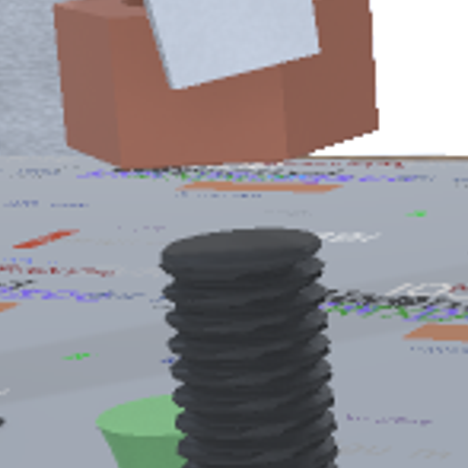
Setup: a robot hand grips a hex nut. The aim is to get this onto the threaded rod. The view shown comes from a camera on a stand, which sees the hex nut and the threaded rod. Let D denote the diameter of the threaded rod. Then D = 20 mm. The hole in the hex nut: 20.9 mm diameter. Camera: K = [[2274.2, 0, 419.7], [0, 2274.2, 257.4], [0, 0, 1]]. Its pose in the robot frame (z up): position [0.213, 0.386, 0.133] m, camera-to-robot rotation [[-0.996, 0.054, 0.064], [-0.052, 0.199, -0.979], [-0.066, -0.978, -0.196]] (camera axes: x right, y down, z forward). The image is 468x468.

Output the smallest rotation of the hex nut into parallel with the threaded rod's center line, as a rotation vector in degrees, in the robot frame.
[2, 0, 0]
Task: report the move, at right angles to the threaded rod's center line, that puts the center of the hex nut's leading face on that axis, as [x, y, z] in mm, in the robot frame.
[-1.1, -0.3, 0.0]
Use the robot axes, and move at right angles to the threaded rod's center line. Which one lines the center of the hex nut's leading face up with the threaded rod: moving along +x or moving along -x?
-x
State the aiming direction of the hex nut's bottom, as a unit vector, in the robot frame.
[0.01, -0.04, -1.00]
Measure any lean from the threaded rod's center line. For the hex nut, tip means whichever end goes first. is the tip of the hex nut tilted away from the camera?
yes
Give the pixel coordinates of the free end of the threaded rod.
(240, 242)
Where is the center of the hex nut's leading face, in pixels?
(222, 139)
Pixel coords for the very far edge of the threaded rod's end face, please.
(239, 229)
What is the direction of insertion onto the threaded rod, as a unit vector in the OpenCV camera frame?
[0.07, 0.98, 0.20]
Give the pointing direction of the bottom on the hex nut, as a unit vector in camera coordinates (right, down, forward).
[0.06, 0.97, 0.23]
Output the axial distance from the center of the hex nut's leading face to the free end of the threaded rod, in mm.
12.5 mm
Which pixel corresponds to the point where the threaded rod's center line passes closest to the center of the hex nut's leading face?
(232, 138)
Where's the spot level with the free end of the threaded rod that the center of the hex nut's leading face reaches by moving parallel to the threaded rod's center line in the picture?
(231, 243)
